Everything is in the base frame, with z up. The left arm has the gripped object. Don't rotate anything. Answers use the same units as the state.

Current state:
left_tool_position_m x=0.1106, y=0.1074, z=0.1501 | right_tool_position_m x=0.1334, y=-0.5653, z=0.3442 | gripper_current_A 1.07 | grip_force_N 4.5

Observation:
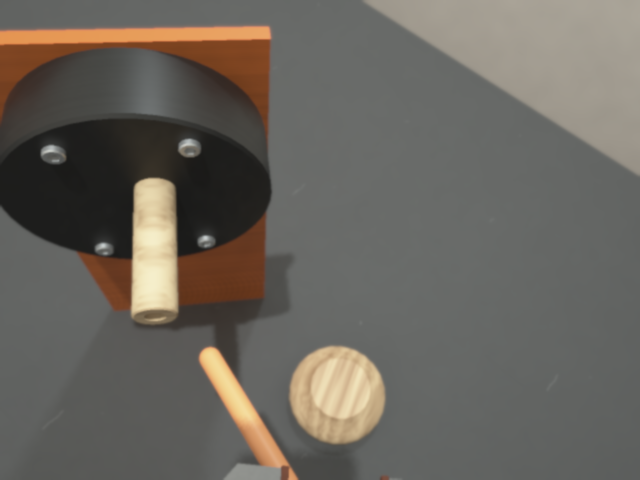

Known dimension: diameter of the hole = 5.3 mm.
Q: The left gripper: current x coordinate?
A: 0.1106 m
